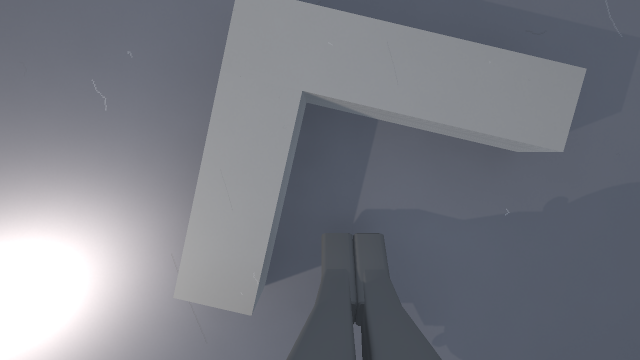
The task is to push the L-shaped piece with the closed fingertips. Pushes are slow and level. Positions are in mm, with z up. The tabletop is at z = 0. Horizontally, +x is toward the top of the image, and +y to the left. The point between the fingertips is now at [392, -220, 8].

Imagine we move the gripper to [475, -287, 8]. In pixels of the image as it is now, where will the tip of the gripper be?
[556, 0]

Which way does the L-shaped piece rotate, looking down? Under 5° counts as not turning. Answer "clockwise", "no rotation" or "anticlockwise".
anticlockwise

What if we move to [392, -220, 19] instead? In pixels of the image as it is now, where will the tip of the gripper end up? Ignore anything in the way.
[354, 253]

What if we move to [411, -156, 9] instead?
[168, 190]
